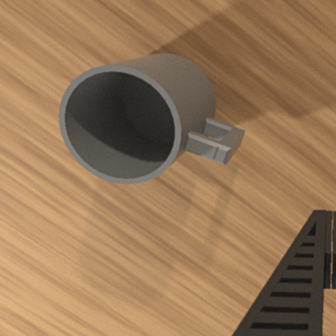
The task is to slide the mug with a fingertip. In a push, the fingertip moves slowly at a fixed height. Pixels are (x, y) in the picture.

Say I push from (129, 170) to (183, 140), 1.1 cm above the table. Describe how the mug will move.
It slides, and turns counterclockwise by about 25° (seen from above).
